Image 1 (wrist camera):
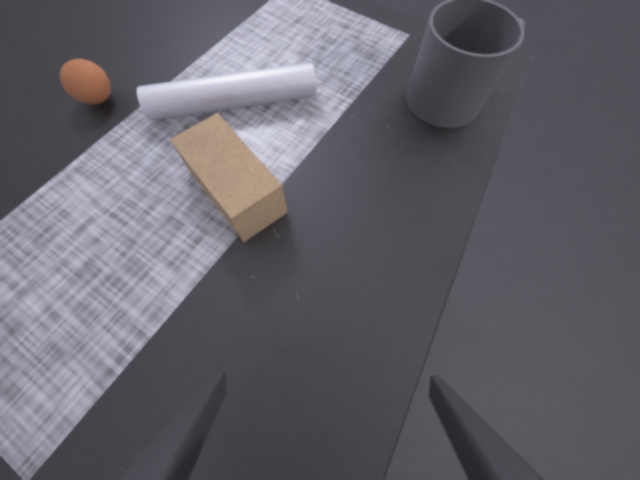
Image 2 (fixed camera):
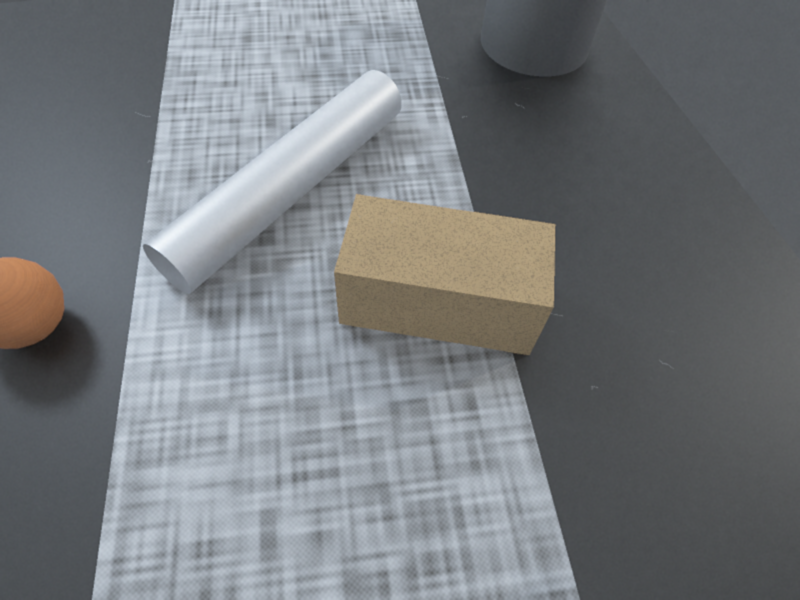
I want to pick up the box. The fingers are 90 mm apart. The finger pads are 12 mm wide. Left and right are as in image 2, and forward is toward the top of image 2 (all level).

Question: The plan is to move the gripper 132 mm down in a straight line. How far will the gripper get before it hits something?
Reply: About 126 mm
